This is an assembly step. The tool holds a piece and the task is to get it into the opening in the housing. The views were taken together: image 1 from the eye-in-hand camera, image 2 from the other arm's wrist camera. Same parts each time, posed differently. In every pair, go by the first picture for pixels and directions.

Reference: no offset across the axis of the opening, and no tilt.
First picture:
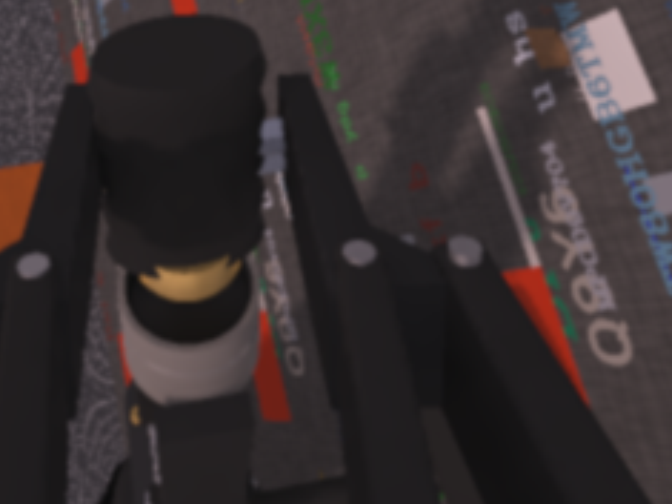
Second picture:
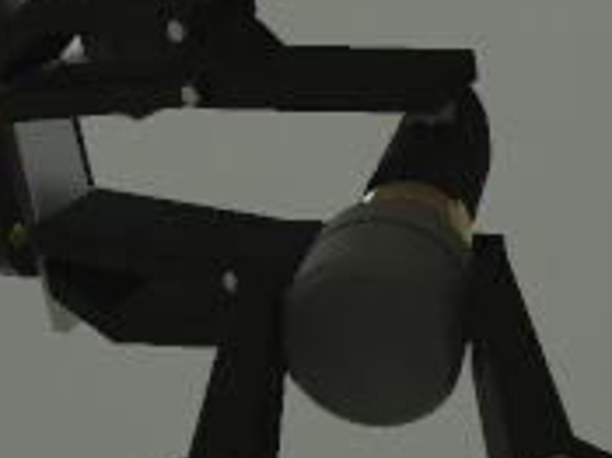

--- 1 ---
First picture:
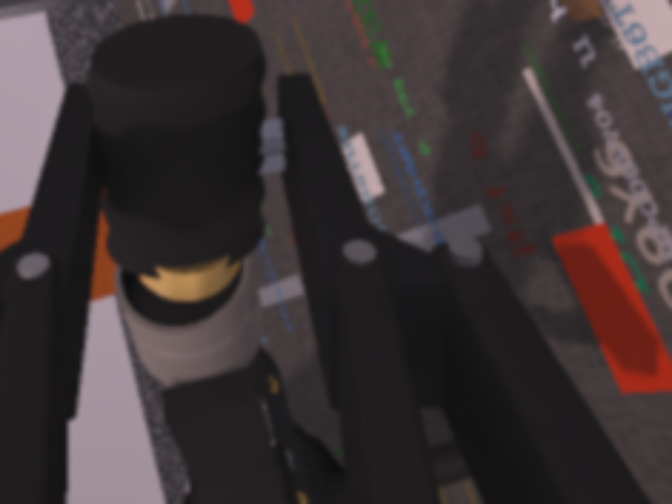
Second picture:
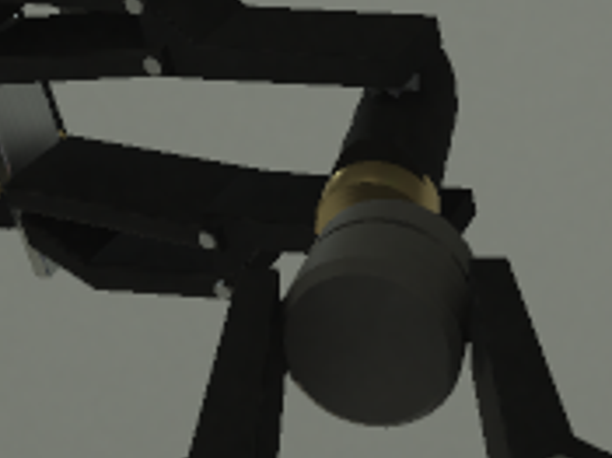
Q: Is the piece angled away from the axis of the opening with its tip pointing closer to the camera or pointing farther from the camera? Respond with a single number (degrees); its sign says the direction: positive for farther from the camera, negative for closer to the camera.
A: +2

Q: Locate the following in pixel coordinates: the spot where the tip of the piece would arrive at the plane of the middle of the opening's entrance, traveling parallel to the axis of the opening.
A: x=197, y=289

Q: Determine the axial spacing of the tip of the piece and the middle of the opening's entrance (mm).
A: 13

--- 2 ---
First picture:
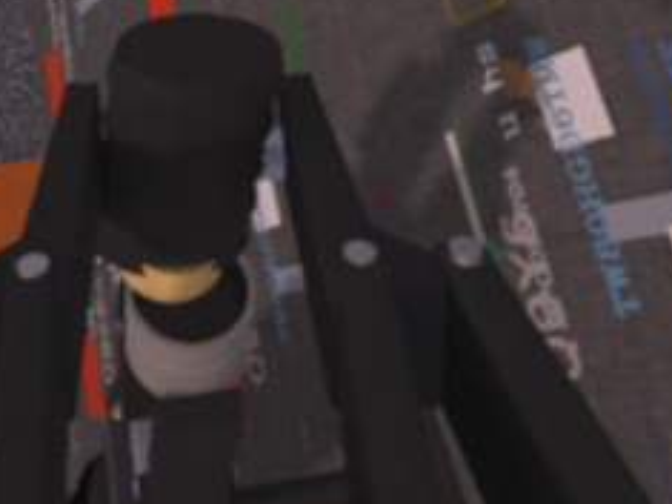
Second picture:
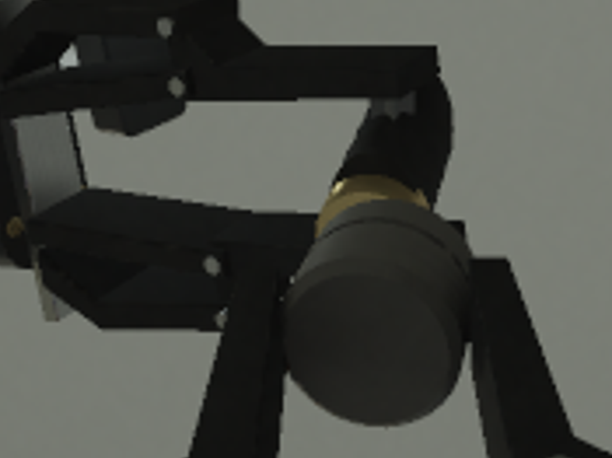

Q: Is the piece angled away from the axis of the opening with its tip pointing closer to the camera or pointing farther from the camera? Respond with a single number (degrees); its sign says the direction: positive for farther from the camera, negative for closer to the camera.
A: -1

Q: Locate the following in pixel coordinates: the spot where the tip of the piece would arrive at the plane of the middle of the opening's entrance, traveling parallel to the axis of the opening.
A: x=166, y=335

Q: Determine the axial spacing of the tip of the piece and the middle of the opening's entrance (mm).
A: 29

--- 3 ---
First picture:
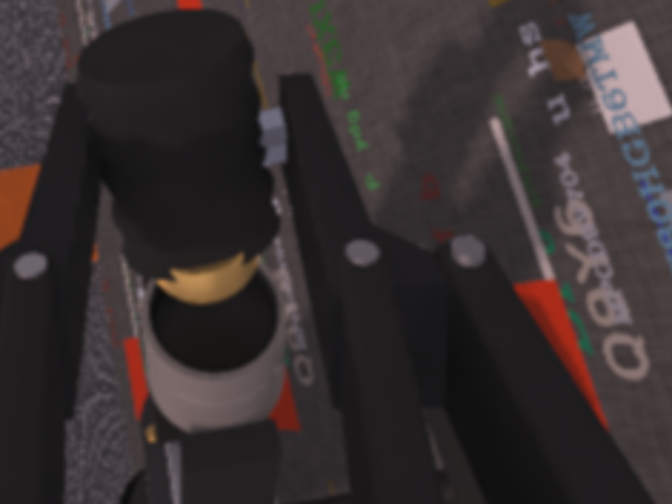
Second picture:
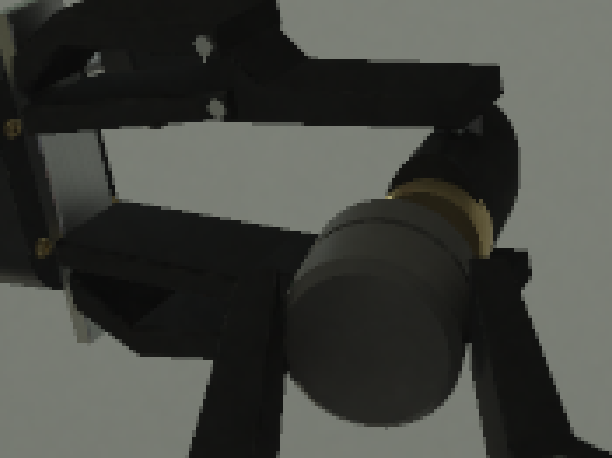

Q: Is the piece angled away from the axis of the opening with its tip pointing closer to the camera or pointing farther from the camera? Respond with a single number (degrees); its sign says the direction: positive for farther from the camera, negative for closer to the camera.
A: -2

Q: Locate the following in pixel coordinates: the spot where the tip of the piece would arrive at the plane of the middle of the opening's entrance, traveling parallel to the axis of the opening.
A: x=207, y=295

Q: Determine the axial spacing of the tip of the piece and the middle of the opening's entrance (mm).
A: 14

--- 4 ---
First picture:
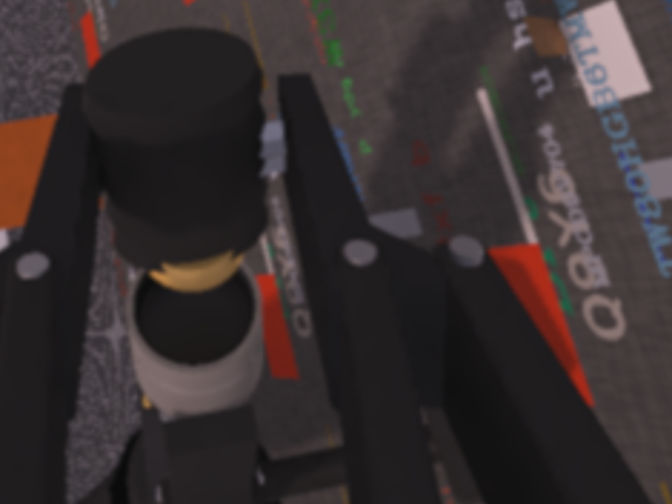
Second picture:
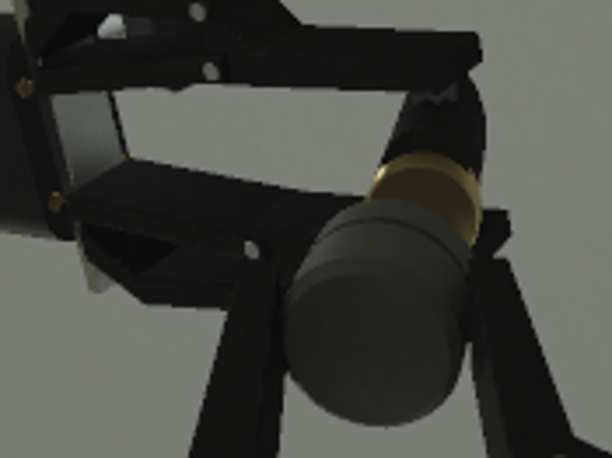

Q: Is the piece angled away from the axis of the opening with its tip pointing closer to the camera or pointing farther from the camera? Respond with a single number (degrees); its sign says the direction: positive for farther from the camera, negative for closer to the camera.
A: +4

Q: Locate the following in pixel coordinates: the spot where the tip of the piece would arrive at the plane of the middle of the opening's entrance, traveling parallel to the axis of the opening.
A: x=197, y=297

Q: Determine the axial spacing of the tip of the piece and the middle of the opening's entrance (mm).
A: 22

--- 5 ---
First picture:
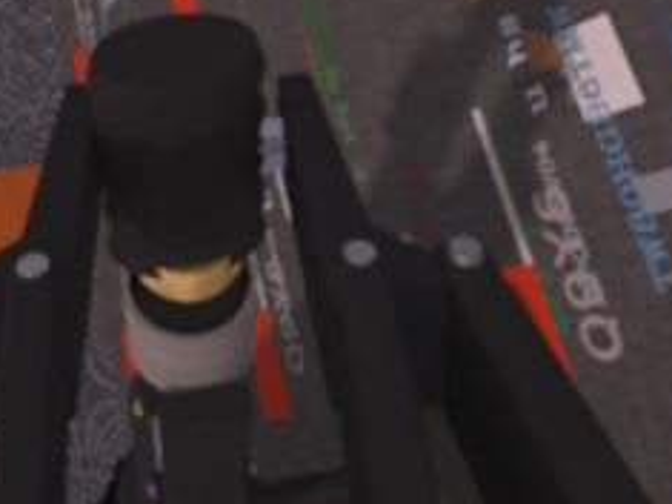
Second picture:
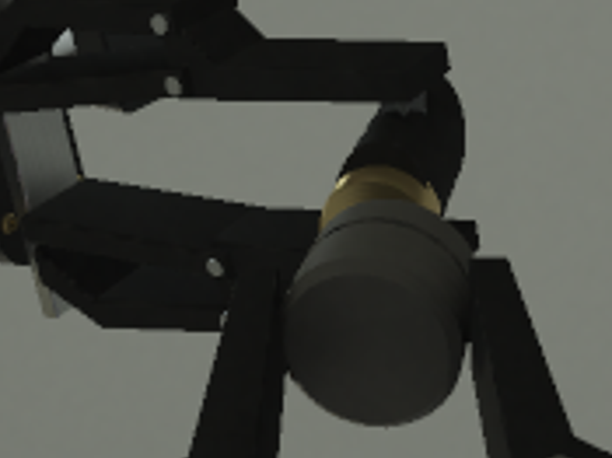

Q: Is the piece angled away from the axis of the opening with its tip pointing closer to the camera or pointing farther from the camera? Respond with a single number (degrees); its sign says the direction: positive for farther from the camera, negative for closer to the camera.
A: 0

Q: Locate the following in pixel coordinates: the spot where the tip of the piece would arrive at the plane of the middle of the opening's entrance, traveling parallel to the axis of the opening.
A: x=191, y=306

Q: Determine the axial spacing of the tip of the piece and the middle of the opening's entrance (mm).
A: 19
